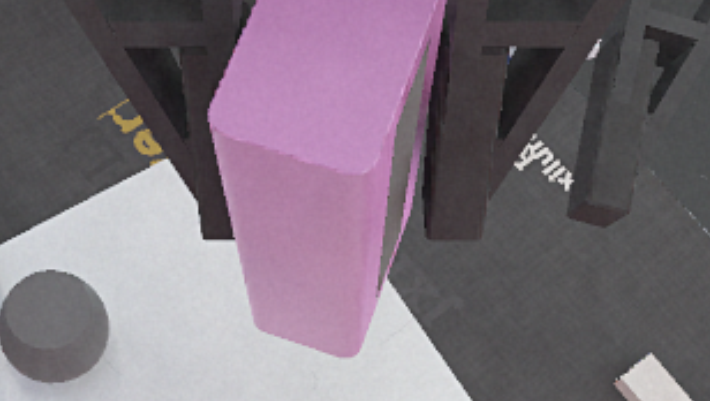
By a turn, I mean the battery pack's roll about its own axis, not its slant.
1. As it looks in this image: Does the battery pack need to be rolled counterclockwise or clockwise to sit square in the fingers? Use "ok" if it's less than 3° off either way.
counterclockwise

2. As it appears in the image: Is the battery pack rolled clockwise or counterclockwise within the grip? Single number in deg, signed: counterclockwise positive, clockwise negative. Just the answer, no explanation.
-19

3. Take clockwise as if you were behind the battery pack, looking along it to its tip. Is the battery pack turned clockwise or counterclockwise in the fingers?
clockwise

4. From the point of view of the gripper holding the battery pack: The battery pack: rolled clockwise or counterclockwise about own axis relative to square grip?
clockwise
